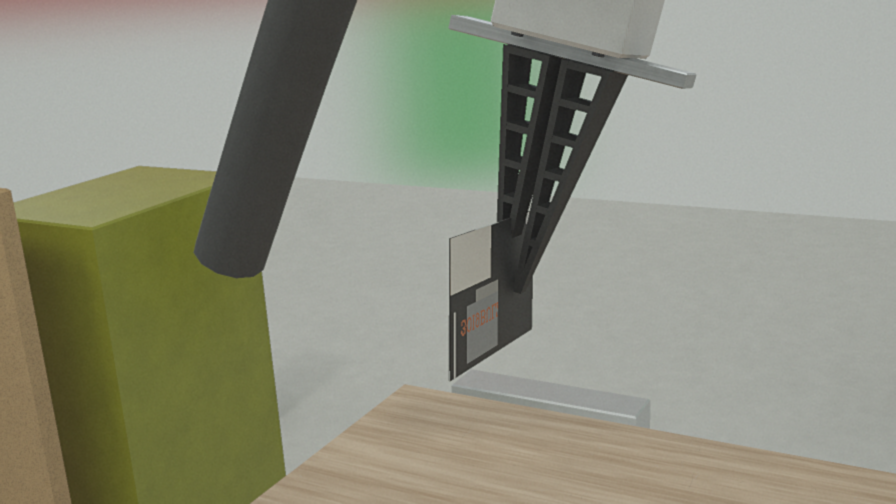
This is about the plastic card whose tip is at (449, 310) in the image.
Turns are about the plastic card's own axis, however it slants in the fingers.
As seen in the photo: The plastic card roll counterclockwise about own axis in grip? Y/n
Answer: Yes

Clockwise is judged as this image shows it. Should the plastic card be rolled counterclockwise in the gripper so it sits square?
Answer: No

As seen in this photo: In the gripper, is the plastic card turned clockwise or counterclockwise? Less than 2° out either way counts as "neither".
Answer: Counterclockwise

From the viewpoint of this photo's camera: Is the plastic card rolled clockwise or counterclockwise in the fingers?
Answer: Counterclockwise
